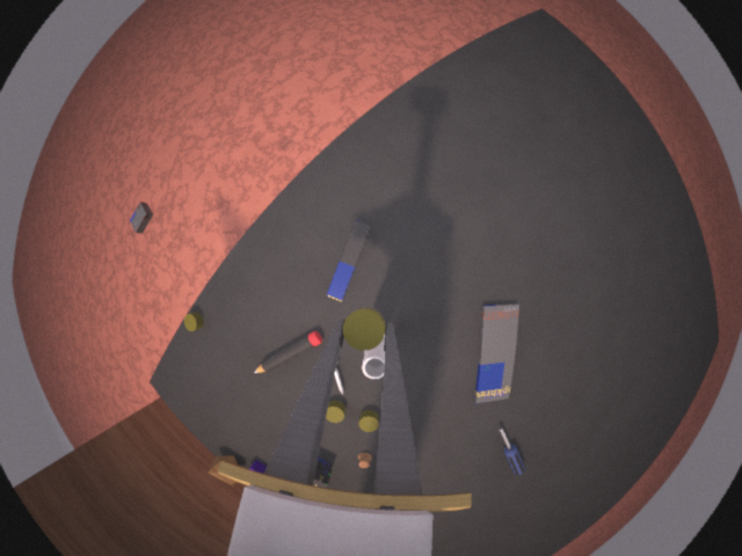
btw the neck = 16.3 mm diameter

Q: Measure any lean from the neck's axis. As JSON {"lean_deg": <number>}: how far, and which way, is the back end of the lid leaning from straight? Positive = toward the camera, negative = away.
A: {"lean_deg": 5}

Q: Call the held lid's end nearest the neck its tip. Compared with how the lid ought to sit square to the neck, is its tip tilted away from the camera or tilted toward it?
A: Away from the camera

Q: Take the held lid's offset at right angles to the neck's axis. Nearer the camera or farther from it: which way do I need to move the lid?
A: Farther from it.

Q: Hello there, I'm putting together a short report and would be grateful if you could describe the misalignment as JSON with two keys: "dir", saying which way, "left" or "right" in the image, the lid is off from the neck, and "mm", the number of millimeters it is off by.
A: {"dir": "left", "mm": 8.6}

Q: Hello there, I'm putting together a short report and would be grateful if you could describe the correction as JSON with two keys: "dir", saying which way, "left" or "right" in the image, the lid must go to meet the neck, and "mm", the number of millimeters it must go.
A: {"dir": "right", "mm": 8.6}
